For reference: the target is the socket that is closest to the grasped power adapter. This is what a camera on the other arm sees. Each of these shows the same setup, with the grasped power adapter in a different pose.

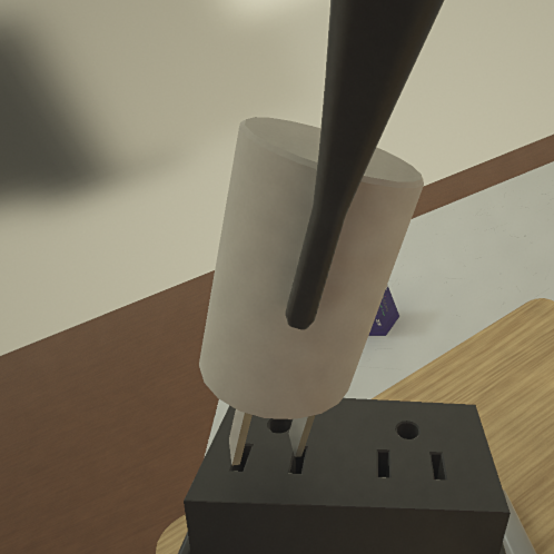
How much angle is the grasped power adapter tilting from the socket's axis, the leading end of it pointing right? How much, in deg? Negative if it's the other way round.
-12

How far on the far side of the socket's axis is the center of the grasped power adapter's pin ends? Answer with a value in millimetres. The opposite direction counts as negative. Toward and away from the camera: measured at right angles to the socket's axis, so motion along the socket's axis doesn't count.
-4.4

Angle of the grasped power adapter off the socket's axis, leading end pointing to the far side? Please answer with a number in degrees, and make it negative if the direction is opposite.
7

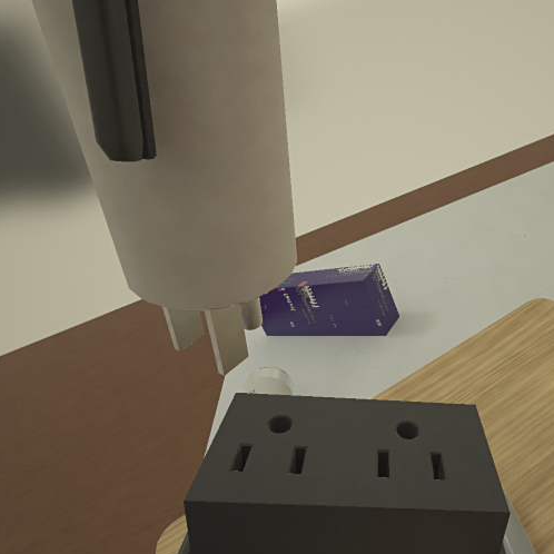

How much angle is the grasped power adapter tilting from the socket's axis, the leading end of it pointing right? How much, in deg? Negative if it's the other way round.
5

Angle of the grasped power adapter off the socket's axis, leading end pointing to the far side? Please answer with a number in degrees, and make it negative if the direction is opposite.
9

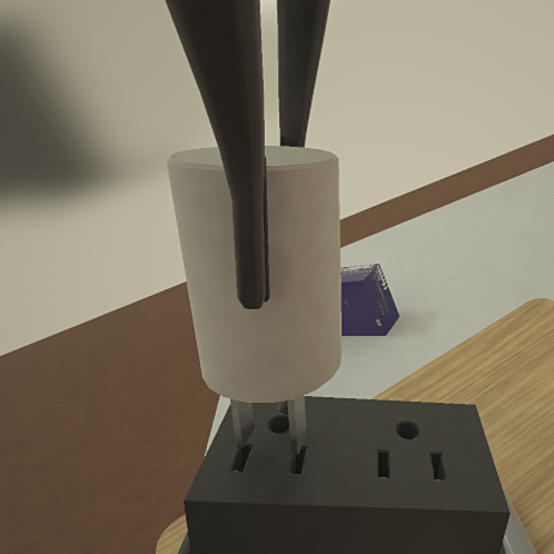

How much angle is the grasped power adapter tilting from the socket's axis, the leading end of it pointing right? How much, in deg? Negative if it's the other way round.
3

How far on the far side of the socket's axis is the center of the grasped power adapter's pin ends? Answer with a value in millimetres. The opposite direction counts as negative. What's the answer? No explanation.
2.0

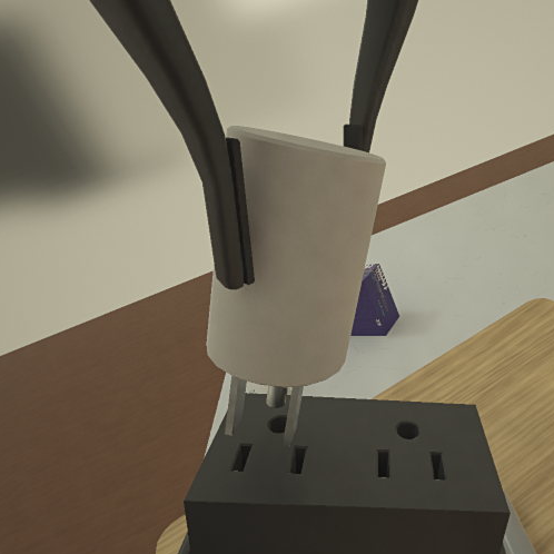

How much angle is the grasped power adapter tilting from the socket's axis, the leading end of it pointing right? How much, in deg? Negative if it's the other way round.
-8

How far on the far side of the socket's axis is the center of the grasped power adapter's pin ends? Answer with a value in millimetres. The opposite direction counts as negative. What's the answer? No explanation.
1.5

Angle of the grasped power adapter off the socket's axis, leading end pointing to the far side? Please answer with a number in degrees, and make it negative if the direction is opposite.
-2

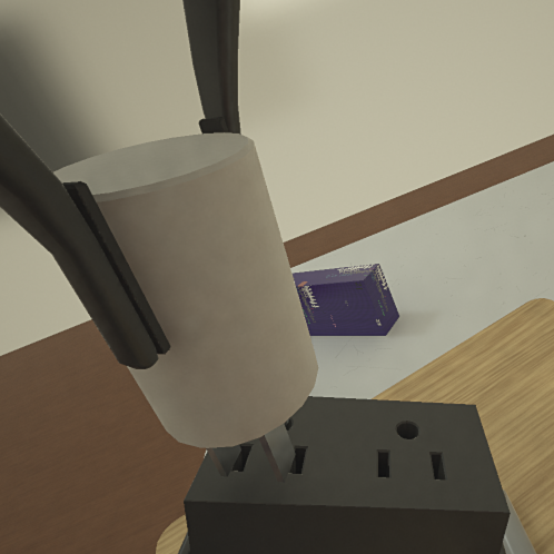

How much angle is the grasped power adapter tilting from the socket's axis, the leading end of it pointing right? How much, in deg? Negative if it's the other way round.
14

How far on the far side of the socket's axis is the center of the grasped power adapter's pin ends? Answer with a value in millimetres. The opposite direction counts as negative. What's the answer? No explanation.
-6.4

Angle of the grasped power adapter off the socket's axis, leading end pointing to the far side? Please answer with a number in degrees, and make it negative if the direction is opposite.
6

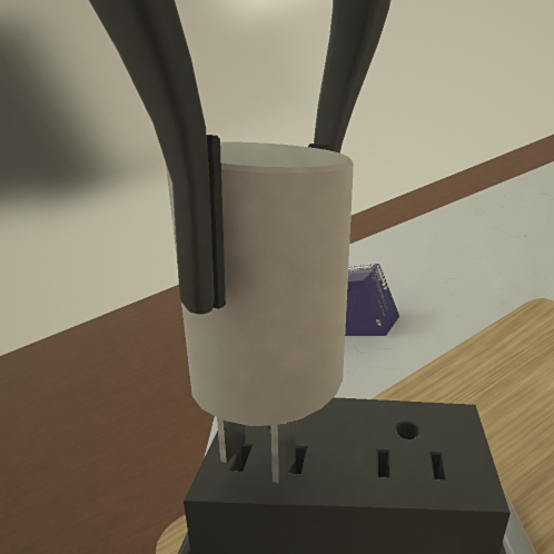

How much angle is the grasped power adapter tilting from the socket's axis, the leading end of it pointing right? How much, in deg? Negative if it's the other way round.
0

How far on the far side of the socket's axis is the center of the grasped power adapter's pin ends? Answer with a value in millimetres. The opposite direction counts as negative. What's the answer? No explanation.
-5.3

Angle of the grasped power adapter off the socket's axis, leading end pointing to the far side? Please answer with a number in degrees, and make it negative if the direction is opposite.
0

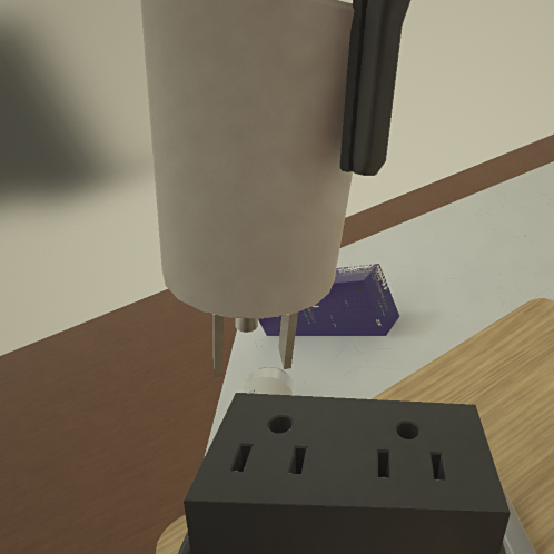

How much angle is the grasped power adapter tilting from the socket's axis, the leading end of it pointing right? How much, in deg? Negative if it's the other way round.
-4

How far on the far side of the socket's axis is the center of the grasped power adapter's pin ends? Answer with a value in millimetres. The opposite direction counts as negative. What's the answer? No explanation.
-1.3

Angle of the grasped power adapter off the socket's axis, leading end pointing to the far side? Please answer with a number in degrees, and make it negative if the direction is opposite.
11

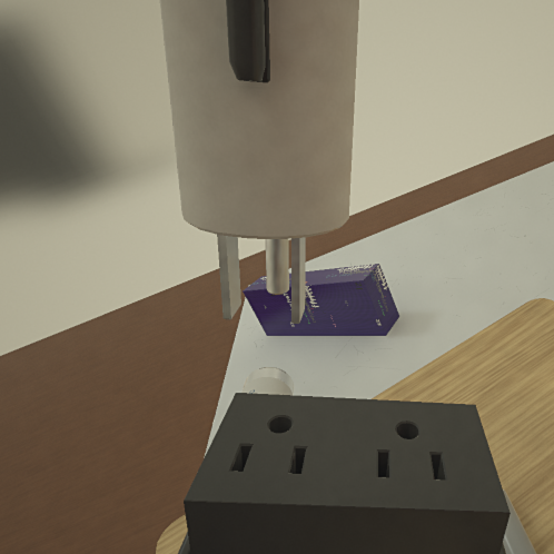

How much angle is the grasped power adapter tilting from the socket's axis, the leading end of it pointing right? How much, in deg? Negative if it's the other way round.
0

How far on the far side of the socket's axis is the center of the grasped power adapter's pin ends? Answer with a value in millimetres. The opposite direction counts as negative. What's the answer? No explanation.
0.0

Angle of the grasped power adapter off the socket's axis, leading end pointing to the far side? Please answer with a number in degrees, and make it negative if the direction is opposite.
0
